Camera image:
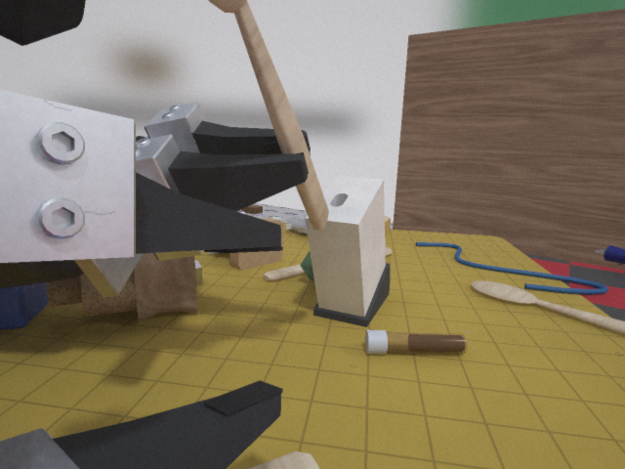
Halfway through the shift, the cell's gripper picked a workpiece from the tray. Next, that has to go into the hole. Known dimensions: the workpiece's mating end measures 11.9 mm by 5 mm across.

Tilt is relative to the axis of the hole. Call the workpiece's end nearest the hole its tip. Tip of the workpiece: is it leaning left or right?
Right.
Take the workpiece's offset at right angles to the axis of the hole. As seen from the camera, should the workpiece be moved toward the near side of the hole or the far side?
far
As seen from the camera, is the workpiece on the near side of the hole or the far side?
near
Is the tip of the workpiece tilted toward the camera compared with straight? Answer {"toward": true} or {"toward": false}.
{"toward": false}
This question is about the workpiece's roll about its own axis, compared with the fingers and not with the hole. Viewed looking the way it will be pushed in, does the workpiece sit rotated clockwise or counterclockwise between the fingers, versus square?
clockwise
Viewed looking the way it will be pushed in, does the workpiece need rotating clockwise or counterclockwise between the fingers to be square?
counterclockwise
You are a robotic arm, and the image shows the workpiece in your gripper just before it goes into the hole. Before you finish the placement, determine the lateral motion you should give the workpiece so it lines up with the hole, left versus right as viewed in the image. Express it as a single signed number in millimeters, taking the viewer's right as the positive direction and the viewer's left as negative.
+8.9 mm
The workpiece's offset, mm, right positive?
-8.9 mm
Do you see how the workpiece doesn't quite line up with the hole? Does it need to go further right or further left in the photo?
It needs to go further right.
